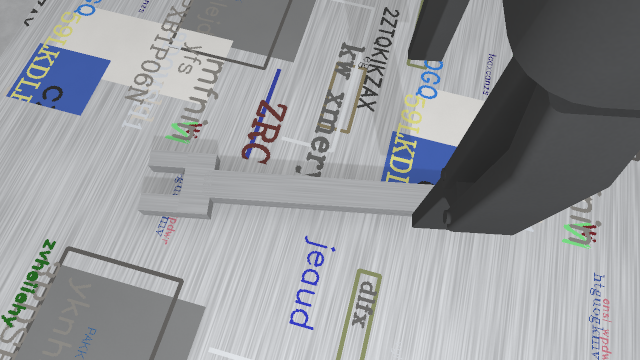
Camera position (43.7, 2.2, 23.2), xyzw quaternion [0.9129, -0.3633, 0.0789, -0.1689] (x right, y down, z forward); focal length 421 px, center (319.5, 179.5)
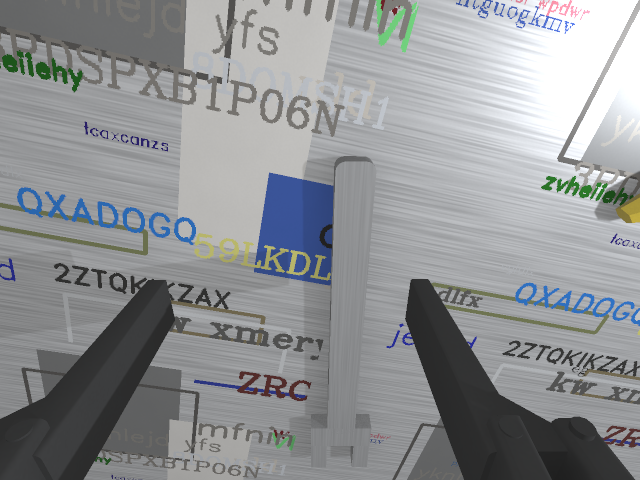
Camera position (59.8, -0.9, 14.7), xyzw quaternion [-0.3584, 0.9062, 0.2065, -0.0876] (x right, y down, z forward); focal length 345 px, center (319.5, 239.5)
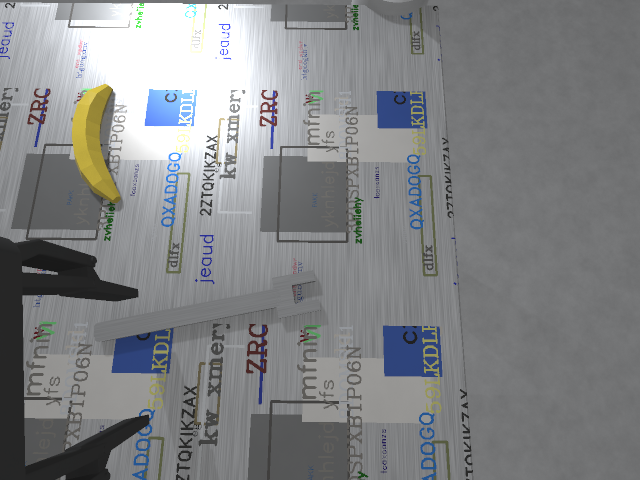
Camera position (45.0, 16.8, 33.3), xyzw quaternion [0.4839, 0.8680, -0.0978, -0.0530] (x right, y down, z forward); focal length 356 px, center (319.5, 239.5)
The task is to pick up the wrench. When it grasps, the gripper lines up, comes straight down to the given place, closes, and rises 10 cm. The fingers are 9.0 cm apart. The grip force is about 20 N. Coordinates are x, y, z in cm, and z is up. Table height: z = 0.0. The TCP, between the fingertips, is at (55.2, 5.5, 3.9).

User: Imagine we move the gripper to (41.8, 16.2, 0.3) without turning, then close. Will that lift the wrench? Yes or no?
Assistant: No
